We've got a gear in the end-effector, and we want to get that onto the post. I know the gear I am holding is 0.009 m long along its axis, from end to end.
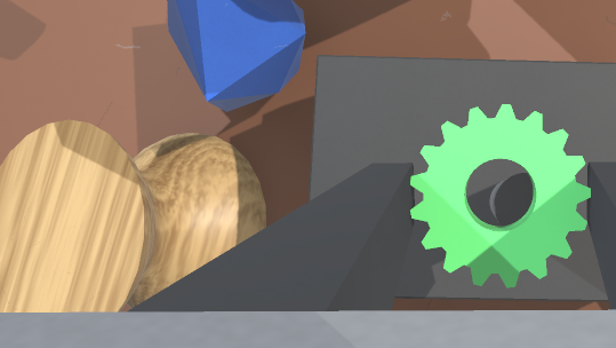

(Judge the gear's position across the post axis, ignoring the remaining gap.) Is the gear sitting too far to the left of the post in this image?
Yes

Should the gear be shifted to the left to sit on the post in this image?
No

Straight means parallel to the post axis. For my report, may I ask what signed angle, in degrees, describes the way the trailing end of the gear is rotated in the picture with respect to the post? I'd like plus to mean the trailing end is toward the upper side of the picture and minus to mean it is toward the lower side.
-3°

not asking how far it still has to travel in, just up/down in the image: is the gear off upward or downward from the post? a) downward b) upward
b

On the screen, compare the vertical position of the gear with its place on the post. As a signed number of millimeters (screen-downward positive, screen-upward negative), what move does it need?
+2.4 mm
